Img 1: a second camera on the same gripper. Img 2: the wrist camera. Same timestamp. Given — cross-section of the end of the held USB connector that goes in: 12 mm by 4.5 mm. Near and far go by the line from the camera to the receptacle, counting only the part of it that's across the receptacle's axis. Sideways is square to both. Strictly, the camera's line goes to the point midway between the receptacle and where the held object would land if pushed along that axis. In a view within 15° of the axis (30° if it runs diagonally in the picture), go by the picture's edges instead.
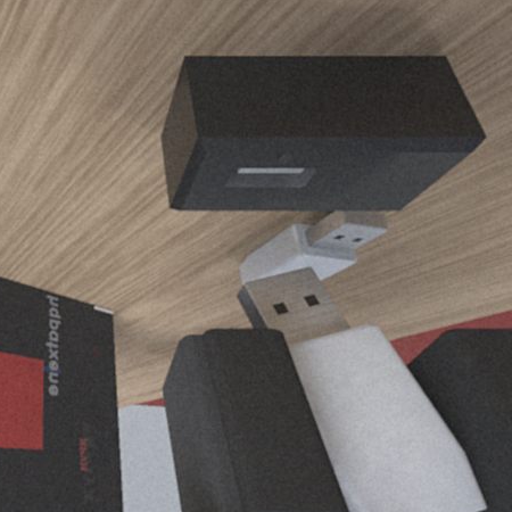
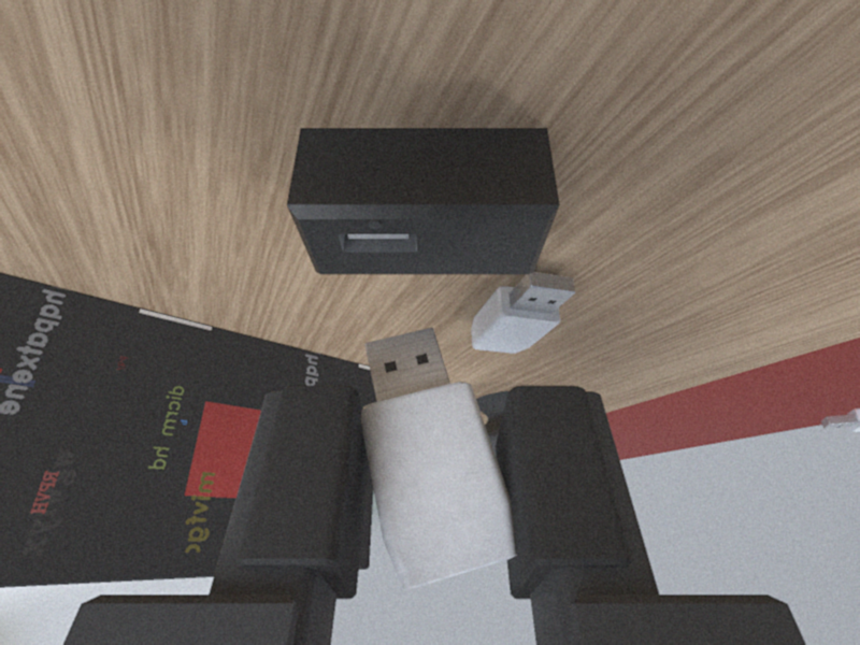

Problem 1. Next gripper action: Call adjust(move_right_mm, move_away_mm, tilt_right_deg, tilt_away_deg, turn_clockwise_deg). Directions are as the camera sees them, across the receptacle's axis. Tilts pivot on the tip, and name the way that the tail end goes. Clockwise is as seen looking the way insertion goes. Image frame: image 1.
adjust(2.9, -12.1, -16, -1, 0)
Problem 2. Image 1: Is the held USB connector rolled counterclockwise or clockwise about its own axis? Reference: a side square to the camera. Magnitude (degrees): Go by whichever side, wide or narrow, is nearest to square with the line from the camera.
Clockwise, 32°
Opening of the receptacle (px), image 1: [269, 178]
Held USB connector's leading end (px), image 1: [272, 280]
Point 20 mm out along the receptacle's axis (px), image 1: [299, 301]
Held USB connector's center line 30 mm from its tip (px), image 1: [384, 472]
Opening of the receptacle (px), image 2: [378, 243]
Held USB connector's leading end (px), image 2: [399, 340]
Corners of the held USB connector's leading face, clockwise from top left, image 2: [364, 342], [432, 326], [433, 338], [367, 354]
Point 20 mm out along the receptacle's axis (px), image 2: [371, 359]
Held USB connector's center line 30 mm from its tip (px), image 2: [446, 521]
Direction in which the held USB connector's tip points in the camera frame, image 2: [-0.26, -0.82, 0.52]
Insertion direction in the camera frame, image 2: [0.00, -0.90, 0.44]
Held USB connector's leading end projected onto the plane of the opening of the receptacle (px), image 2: [401, 281]
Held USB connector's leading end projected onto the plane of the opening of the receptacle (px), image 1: [259, 218]
